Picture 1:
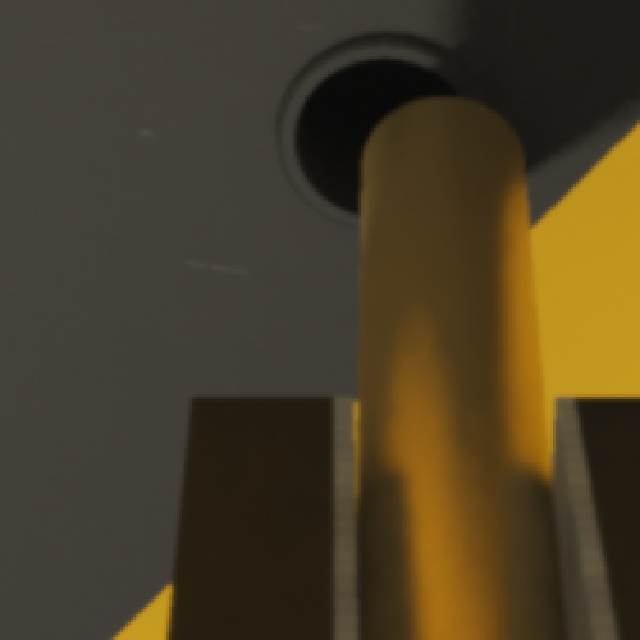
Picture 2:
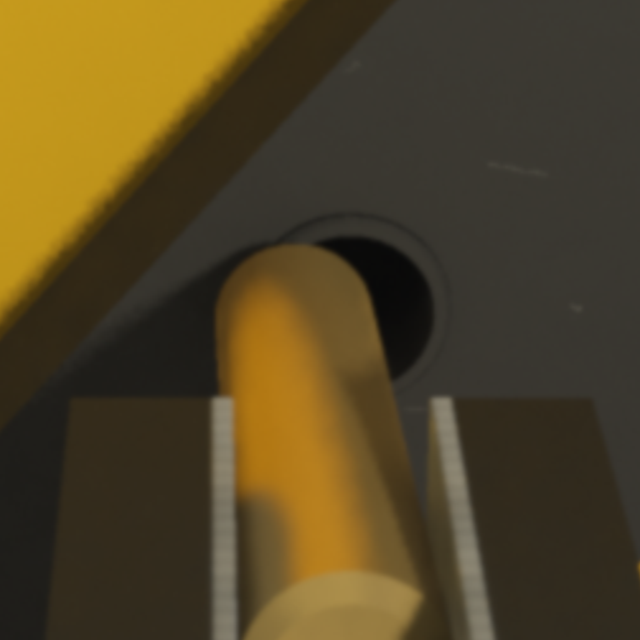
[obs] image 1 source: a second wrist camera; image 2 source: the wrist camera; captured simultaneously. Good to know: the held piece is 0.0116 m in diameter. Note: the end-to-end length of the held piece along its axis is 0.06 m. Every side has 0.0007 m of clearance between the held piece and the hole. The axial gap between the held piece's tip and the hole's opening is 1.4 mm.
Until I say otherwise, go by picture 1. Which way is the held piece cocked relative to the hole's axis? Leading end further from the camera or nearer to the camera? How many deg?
nearer, 5°
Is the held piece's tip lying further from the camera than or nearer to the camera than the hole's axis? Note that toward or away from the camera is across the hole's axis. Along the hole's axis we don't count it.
further
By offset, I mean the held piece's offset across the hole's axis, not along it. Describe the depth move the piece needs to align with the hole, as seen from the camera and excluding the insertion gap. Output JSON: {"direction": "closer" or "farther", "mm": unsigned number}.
{"direction": "closer", "mm": 1}
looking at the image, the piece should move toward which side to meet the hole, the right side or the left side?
the left side
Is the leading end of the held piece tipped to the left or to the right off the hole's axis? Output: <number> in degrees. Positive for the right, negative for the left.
+1
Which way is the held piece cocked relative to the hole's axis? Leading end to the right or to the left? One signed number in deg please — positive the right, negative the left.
+1
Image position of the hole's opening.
(383, 139)
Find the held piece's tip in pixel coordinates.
(442, 157)
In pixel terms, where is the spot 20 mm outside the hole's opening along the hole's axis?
(386, 272)
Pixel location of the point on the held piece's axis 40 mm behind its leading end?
(455, 508)
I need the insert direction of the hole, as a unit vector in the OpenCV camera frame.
[0.01, -0.45, 0.89]
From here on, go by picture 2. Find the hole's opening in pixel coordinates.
(348, 315)
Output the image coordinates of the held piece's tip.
(292, 314)
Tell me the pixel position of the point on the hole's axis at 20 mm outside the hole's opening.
(365, 434)
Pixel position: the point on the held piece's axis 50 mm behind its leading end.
(337, 602)
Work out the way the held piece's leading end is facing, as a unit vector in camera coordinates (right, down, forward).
[-0.02, -0.27, 0.96]
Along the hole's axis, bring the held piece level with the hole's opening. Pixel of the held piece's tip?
(292, 306)
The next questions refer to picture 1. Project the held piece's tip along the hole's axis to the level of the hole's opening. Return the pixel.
(442, 149)
